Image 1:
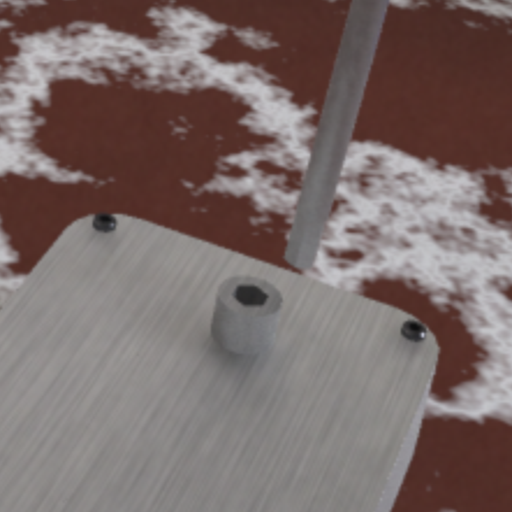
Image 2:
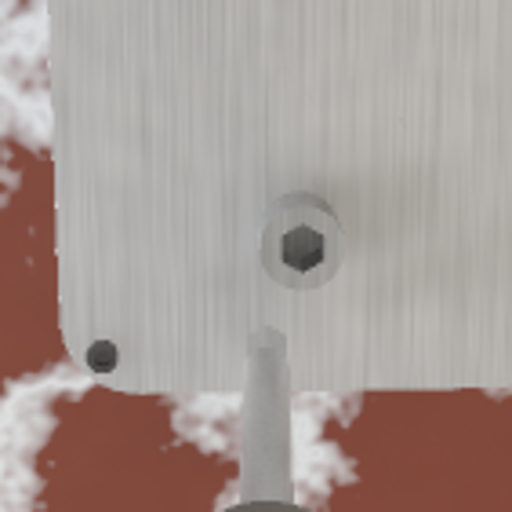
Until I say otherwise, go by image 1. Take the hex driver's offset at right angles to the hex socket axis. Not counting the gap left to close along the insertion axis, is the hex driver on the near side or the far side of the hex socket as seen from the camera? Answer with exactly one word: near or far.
far

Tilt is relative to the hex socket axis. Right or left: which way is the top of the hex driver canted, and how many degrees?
Right, 3 degrees

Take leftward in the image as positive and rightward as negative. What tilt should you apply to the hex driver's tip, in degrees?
-3°

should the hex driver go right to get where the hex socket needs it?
no

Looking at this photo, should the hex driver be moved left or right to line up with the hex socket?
It should be moved left.

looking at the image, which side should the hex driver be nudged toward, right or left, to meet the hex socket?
left
